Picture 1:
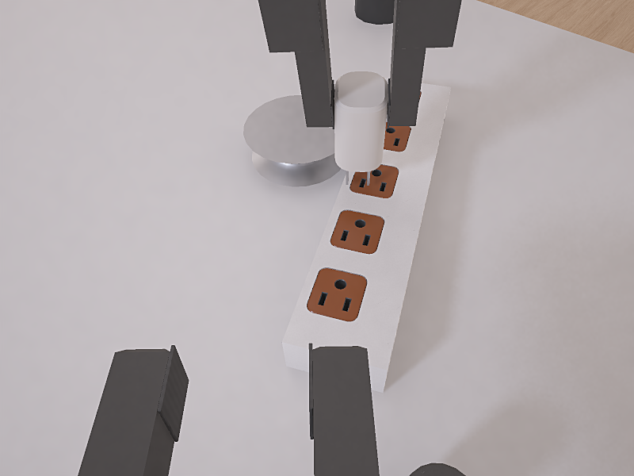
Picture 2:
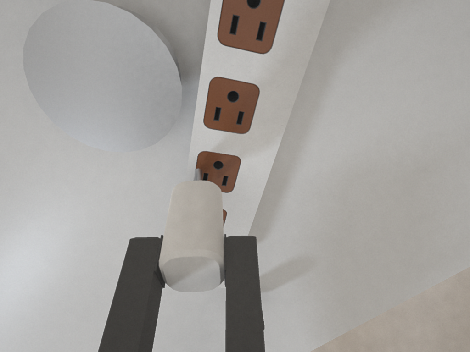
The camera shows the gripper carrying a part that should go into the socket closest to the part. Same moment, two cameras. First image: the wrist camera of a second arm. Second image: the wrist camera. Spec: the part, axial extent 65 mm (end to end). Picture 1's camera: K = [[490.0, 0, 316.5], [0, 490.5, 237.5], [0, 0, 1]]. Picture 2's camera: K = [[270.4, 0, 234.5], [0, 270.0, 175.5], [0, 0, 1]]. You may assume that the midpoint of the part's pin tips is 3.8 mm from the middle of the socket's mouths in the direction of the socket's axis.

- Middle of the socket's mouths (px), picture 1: [374, 179]
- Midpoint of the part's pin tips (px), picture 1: [357, 175]
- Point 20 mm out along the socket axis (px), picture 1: [376, 154]
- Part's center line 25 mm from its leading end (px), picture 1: [359, 146]
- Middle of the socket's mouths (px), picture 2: [216, 173]
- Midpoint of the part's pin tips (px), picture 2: [199, 178]
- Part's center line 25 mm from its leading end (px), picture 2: [197, 208]
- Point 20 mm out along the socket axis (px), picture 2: [216, 193]
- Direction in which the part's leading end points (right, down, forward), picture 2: [-0.06, -0.64, 0.77]
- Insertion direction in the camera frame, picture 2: [-0.06, -0.57, 0.82]
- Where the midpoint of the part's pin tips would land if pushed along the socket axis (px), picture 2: [199, 175]
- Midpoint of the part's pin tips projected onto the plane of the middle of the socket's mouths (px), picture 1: [357, 179]
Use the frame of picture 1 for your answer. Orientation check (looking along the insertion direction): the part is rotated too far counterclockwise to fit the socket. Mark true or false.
True
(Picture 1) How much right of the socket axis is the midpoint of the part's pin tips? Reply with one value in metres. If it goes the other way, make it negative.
-0.010
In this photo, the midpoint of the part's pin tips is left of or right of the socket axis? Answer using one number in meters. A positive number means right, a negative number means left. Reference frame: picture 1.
-0.010
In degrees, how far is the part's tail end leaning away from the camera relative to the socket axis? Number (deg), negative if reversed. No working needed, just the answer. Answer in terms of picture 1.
-4.5
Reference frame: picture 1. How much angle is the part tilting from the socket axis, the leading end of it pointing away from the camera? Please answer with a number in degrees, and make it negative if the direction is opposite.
4.5
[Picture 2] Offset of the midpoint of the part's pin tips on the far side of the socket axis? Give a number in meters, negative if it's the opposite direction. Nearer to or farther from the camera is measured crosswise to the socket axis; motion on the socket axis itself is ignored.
0.002
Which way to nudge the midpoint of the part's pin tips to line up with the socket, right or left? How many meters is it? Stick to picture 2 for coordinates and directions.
0.010 m right
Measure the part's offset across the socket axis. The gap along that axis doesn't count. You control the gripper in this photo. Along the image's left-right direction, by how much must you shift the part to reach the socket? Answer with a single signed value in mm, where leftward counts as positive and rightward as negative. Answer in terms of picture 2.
-10 mm
